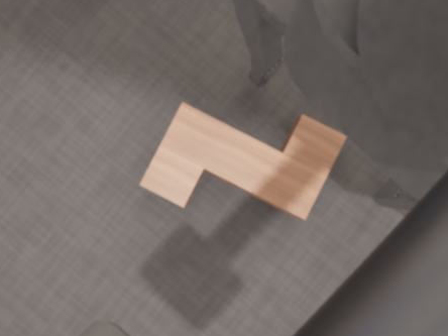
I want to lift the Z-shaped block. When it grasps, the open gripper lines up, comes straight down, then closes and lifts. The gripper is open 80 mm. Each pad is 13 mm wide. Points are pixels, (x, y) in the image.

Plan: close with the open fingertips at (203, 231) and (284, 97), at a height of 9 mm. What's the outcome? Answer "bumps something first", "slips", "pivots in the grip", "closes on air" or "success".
success
